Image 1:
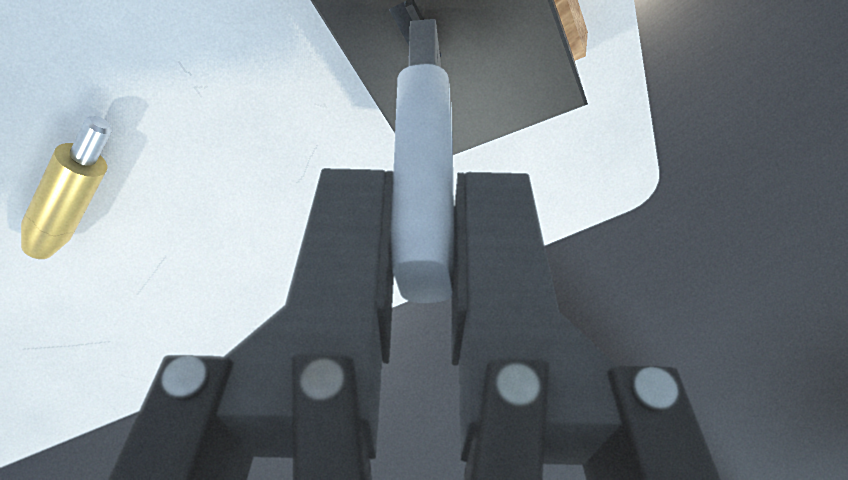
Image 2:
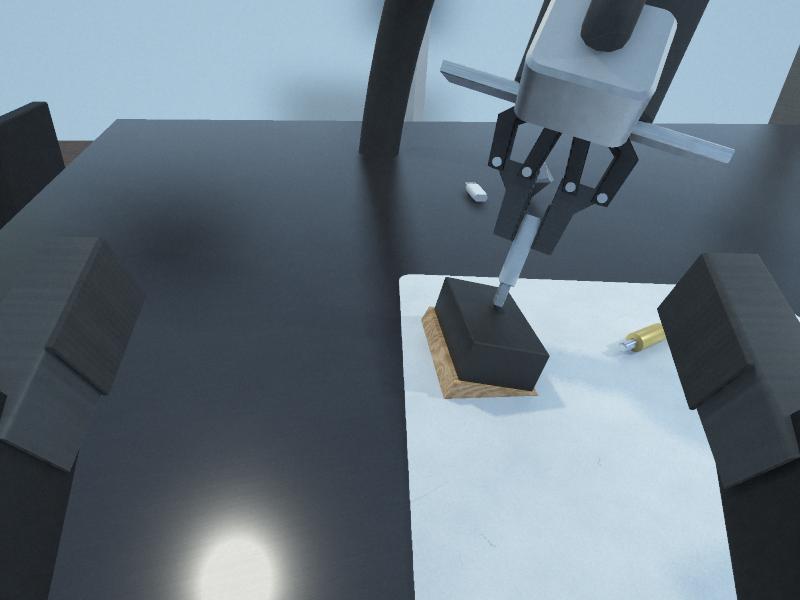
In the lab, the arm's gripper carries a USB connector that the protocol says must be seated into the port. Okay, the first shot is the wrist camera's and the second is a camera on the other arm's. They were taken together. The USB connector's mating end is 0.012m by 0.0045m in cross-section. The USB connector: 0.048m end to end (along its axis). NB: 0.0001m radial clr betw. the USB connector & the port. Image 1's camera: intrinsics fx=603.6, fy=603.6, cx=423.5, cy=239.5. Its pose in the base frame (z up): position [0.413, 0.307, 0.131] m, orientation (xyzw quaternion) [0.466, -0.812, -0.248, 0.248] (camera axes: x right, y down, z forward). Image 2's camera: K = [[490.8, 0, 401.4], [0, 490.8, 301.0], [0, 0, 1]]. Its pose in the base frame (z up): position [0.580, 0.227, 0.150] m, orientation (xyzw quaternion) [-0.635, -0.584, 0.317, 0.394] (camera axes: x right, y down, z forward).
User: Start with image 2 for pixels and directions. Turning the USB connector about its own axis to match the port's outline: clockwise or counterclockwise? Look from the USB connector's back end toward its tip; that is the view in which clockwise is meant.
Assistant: Counterclockwise
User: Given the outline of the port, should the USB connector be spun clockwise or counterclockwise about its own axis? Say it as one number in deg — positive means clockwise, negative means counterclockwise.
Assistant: -20
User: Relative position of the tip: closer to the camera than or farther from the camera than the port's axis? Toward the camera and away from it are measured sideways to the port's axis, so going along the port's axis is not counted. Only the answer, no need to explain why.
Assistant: Farther
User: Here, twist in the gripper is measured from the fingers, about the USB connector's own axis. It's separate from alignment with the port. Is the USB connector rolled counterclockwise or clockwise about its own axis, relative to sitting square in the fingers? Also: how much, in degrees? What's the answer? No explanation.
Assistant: 7° counterclockwise
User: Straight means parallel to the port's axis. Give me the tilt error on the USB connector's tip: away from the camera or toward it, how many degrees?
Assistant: Toward the camera, 14°
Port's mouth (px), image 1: [416, 33]
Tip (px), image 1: [426, 46]
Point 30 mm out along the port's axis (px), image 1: [410, 130]
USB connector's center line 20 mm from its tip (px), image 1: [425, 130]
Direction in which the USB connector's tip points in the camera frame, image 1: [0.01, -0.86, 0.51]
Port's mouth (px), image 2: [499, 309]
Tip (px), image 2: [497, 304]
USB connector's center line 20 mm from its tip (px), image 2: [512, 268]
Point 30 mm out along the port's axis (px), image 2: [521, 257]
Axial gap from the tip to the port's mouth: 1.5 mm
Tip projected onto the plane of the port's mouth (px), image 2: [496, 306]
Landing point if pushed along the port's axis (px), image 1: [426, 42]
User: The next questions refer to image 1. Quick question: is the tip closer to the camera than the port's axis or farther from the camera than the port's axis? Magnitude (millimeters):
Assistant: 1.6 mm farther
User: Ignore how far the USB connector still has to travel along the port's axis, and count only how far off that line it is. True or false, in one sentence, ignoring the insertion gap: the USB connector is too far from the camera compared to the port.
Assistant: True, it is too far from the camera.
